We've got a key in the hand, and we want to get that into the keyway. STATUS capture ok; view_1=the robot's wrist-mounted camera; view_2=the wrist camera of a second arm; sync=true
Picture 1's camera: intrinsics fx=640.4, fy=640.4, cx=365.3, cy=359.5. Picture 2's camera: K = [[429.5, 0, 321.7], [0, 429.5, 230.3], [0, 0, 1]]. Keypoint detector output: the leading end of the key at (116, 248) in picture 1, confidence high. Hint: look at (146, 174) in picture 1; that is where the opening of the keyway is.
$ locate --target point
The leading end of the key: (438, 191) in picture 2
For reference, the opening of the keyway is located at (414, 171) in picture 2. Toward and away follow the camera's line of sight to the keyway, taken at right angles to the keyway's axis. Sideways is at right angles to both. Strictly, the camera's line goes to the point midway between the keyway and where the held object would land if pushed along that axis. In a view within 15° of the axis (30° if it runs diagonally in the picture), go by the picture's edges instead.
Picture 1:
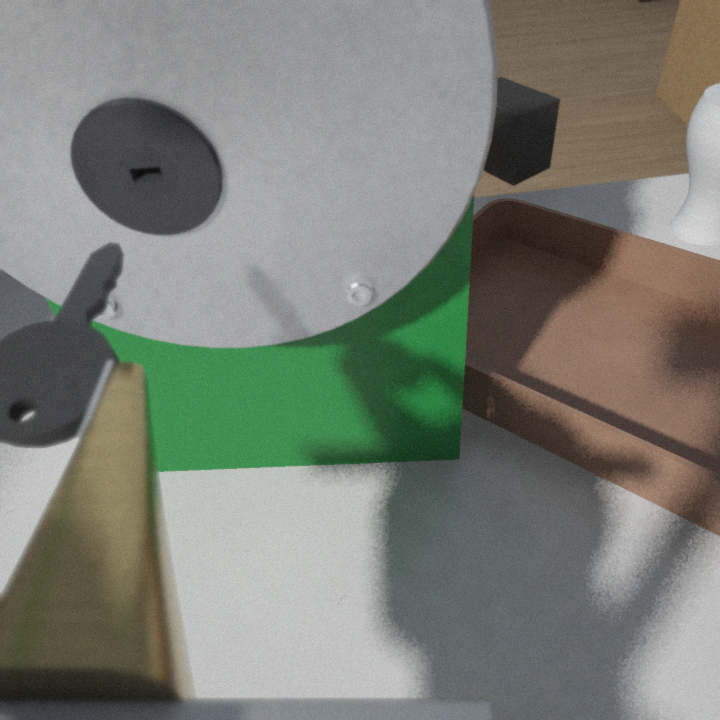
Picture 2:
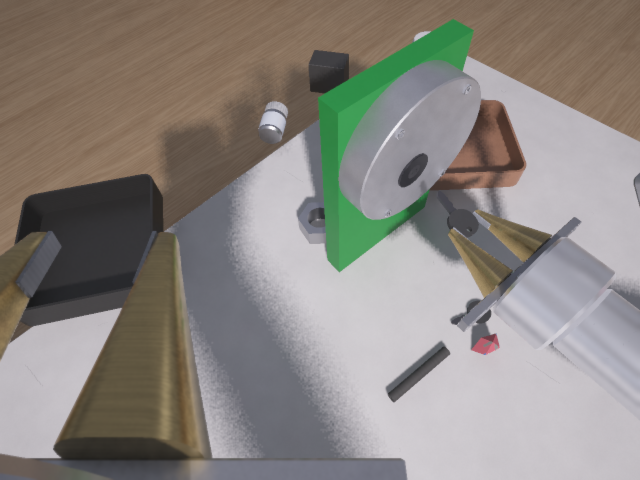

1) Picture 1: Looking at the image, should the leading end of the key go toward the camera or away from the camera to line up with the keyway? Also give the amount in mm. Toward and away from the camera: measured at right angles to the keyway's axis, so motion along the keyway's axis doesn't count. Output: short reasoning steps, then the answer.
Picture 1: tip at (116, 248), keyway at (146, 174)
Picture 2: tip at (438, 191), keyway at (414, 171)
Let g be the gap along the axis, d the offset away from picture 1's camera, and s the offset to the right in picture 1
s ≈ 0.8 mm
In picture 1 it looks 14.0 mm out along the axis: 0.55 g + 0.83 d = 14.0
In picture 2 it looks 22.6 mm out along the axis: 0.93 g + 0.1 d + 0.36 s = 22.6
Solving: g = 23.9 mm, d = 1.0 mm
Final answer: 1.0 mm toward

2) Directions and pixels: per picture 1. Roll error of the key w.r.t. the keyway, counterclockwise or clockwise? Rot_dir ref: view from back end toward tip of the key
Clockwise

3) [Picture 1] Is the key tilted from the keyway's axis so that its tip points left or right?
Right

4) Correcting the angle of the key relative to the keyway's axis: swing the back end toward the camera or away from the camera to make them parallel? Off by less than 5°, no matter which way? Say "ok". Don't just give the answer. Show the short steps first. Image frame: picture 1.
If it were straight, the key would be seen about 40° from end-on
It's seen about 53° from end-on
Its back end leans 53 - 40 = 13° away from the camera, so its tip points toward the camera
Final answer: Toward
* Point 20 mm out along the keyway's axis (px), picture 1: (119, 229)
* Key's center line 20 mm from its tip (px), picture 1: (70, 336)
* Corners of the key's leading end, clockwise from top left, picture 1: (109, 242), (119, 243), (124, 254), (114, 253)
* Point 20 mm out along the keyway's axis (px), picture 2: (434, 187)
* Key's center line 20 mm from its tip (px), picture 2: (455, 213)
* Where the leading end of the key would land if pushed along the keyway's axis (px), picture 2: (413, 172)
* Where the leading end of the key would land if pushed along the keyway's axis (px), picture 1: (149, 180)
